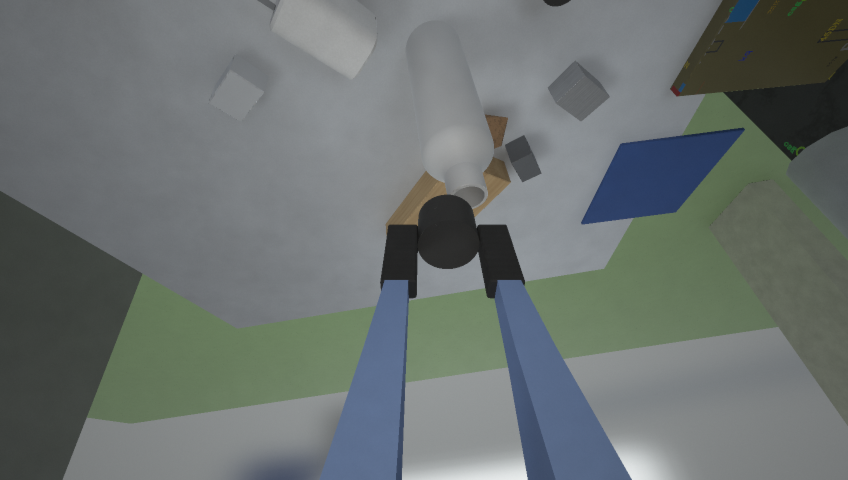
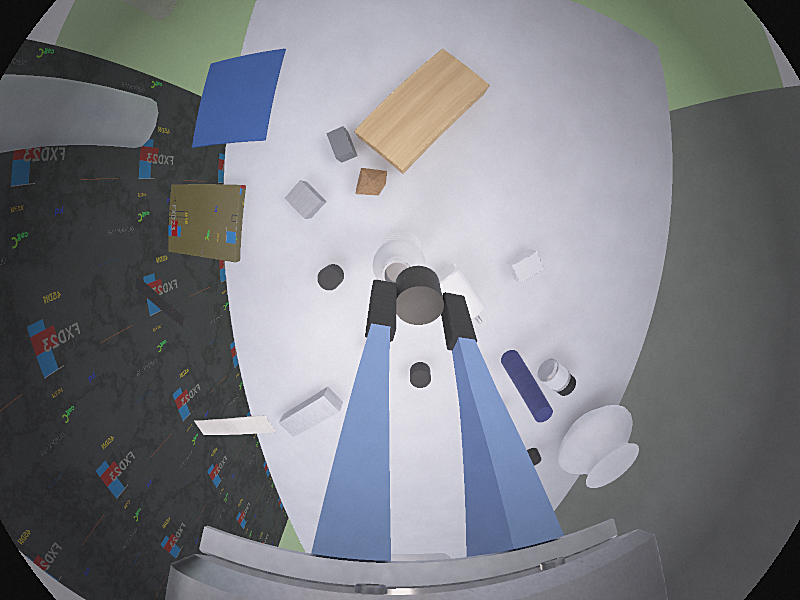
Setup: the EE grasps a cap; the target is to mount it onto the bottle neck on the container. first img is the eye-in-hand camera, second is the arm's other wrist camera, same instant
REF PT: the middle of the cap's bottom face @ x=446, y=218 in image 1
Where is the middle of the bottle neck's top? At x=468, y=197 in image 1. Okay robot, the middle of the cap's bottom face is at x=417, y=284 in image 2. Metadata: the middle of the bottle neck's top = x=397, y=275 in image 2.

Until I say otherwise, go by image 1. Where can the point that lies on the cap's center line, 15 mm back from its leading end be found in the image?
x=448, y=242

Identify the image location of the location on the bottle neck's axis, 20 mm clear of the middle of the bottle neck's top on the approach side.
x=478, y=240

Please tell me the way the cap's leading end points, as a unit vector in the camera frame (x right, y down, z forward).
[0.00, -0.60, 0.80]

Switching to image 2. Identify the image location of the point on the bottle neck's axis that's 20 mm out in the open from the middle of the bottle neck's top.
x=394, y=285

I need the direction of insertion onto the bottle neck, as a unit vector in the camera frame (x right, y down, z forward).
[0.04, -0.30, 0.95]

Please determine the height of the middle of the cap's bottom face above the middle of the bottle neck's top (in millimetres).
9.3 mm

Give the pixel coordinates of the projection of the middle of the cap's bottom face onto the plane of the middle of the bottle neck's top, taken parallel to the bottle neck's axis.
x=417, y=279

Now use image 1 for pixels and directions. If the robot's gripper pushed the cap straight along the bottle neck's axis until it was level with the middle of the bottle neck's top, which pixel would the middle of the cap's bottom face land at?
x=442, y=199

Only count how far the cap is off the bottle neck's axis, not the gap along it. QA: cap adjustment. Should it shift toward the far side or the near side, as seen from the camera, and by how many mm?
Far side, 2.4 mm

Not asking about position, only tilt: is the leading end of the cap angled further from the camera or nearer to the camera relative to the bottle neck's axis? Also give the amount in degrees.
further, 19.6 degrees

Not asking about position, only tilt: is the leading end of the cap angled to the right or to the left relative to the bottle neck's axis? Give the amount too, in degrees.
right, 2.0 degrees

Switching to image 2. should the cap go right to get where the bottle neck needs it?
no

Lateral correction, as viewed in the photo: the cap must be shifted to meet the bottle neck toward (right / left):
Left
